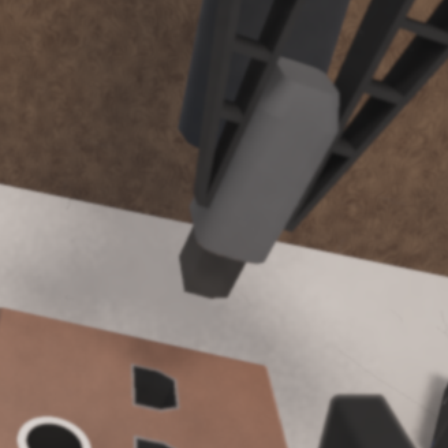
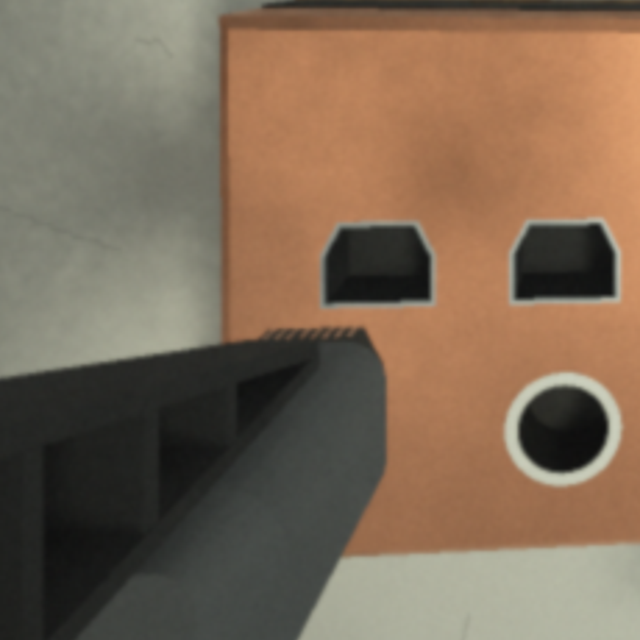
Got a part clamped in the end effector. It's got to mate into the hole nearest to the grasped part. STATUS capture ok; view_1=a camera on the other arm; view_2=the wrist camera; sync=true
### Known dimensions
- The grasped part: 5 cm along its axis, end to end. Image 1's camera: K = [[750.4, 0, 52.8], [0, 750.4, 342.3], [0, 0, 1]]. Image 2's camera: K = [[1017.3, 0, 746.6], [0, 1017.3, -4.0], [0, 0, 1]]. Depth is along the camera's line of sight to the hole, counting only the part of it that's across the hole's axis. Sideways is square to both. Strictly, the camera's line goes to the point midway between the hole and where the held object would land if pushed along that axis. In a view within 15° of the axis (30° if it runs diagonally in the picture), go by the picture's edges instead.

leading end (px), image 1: (202,280)
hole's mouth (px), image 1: (154,389)
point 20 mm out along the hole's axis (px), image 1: (179,332)
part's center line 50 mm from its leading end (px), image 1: (305,76)
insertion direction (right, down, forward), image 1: [-0.23, 0.75, 0.62]
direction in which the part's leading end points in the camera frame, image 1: [-0.28, 0.74, 0.61]
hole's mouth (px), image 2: (377,264)
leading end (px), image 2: (316,375)
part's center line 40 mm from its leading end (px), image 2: (149,575)
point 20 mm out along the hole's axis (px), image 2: (339,312)
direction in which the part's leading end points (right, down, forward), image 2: [-0.11, 0.00, 0.99]
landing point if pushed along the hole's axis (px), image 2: (395,269)
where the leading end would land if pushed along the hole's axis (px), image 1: (152,394)
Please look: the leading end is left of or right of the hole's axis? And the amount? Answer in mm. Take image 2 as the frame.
right, 3 mm
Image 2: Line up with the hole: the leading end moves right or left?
left
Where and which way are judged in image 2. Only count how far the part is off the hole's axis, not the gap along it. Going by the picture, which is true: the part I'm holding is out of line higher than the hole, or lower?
lower
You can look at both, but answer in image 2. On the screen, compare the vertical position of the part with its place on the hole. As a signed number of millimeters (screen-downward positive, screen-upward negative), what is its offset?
+1 mm
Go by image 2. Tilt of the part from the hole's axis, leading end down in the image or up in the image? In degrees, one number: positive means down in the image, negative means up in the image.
3
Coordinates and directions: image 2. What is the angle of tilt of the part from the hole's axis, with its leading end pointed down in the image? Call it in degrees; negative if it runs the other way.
3
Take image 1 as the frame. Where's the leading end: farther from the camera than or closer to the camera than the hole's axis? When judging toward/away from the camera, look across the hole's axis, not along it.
closer
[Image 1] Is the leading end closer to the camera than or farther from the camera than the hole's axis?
closer
